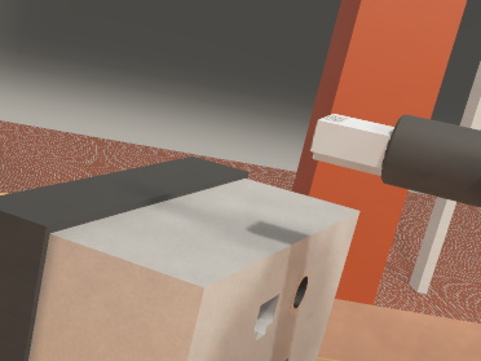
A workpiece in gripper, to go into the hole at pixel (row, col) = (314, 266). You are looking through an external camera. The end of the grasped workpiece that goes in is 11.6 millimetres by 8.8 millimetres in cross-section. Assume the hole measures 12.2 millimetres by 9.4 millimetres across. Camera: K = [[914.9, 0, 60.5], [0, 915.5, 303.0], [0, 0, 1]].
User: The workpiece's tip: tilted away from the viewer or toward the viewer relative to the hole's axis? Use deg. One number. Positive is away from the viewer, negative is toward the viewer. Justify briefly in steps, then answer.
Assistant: If it were straight, the workpiece would be seen about 74° from end-on
It's seen about 76° from end-on
Its tail end leans 76 - 74 = 2° away from the viewer, so its tip points toward the viewer
=> -2

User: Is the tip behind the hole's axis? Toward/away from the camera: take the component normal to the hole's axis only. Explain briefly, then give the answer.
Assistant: Tip at (321,131), hole at (266,314)
Gap along the axis ≈ 0.4 mm
Pushed straight in, it lands at (319,131)
Its miss has a component of 8.0 px toward the viewer
Scale that way ≈ 1.26 px/mm
Offset = 8.0 / 1.26 = 6.3 mm
=> no

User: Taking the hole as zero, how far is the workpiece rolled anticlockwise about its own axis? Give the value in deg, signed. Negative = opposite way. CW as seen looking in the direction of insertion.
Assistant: 3

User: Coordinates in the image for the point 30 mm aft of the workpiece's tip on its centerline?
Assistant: (468,166)

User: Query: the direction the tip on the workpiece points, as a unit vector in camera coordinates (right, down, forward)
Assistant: [-0.85, -0.31, 0.43]

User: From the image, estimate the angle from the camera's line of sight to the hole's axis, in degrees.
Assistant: 75°
